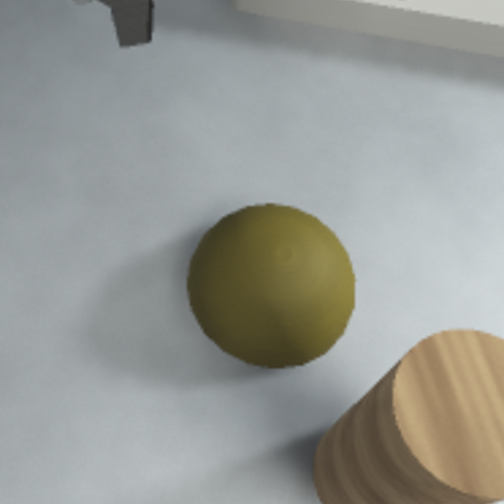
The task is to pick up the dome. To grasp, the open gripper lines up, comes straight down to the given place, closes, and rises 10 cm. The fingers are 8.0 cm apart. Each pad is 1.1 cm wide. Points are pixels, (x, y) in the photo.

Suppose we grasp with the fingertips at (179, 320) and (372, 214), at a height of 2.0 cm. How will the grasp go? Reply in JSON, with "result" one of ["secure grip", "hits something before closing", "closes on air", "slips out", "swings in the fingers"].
{"result": "slips out"}
